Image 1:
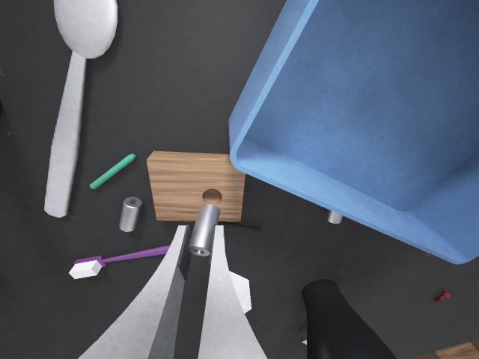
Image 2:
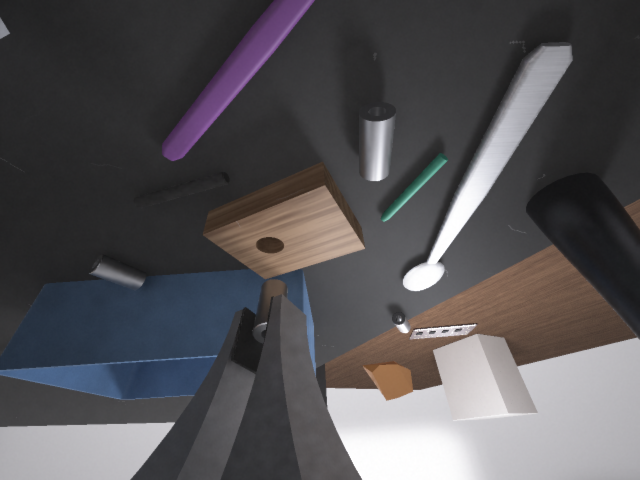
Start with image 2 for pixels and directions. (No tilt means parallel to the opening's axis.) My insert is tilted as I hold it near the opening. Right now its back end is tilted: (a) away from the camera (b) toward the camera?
b
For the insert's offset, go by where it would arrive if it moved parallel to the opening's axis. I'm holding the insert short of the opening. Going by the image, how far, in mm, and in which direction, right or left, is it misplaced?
3 mm, right
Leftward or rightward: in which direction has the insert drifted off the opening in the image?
Rightward
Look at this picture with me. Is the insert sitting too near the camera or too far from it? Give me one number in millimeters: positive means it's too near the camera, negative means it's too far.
-5 mm
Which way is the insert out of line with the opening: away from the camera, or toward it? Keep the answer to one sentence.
It is out of line away from the camera.
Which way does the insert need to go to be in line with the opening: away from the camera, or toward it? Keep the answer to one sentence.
It needs to go toward the camera.
